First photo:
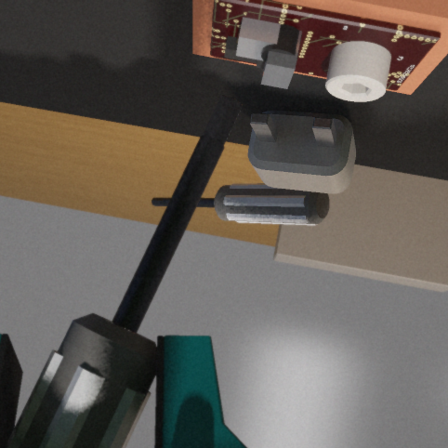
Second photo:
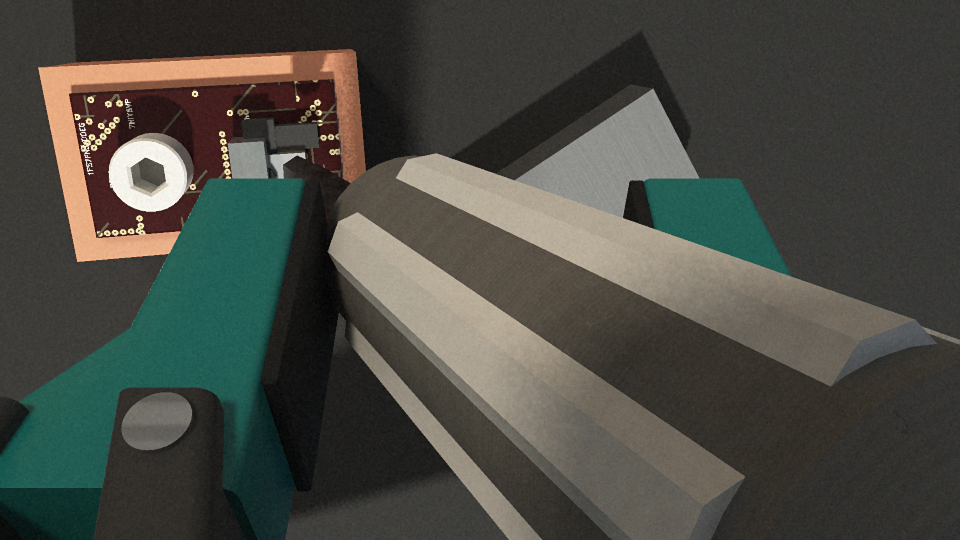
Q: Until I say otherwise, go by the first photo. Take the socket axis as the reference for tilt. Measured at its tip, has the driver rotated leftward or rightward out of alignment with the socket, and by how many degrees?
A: Rightward, 14°
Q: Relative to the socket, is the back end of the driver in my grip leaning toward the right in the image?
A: No
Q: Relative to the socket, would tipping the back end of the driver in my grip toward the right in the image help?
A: Yes
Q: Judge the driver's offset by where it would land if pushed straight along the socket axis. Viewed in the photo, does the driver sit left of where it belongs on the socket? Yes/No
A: Yes
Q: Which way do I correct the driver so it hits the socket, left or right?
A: right
